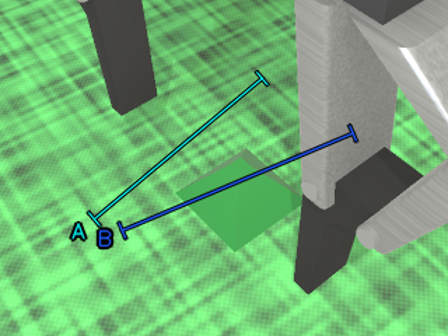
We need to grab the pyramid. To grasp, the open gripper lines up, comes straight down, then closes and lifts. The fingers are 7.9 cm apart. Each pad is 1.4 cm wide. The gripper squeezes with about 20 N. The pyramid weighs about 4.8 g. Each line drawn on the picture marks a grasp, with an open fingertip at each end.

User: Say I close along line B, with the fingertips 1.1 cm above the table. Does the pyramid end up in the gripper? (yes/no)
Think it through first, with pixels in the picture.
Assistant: Open fingertips: [122, 230] and [352, 133]
Way in: clear.
The fingers overlap it by 0.4 cm from their tips.
They meet a corner or a slope.
That's too steep for friction to hold.
Answer: no
